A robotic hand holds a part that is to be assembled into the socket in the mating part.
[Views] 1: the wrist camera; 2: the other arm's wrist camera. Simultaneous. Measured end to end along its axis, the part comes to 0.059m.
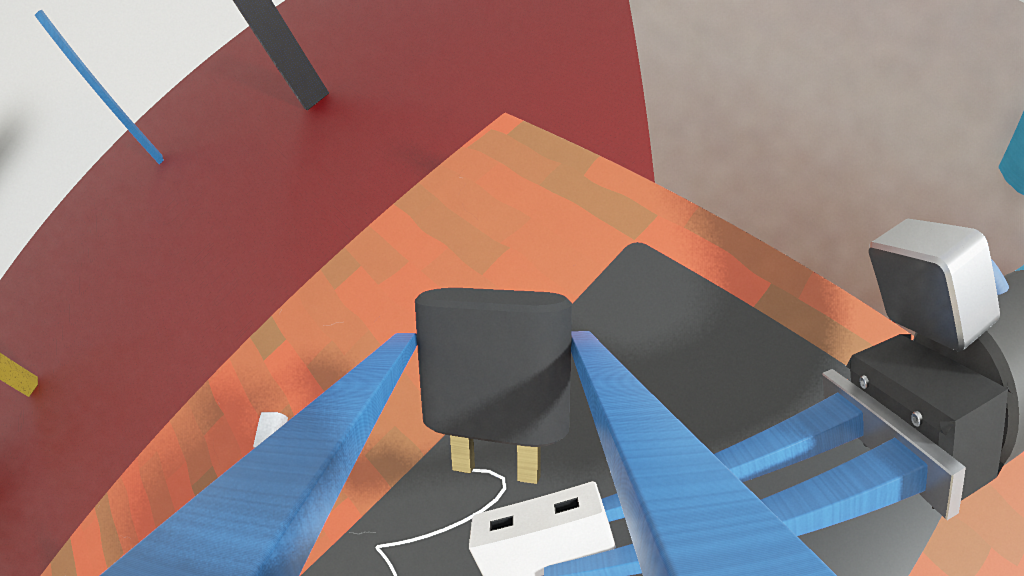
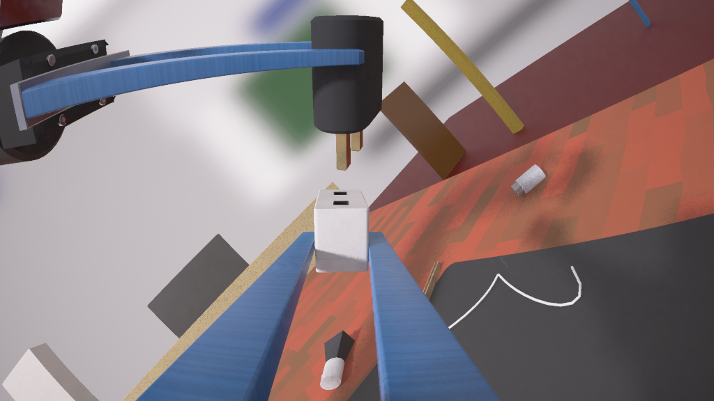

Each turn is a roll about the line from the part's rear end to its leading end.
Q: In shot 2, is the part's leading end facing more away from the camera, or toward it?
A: Away

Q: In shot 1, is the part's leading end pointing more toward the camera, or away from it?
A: Away

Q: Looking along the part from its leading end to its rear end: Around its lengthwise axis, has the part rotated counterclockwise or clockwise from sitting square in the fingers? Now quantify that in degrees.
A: 17.3 degrees counterclockwise

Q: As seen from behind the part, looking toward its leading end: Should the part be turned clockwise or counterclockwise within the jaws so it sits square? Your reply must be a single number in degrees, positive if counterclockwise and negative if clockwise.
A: 17.3

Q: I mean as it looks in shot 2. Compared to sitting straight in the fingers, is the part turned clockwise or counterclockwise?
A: Clockwise
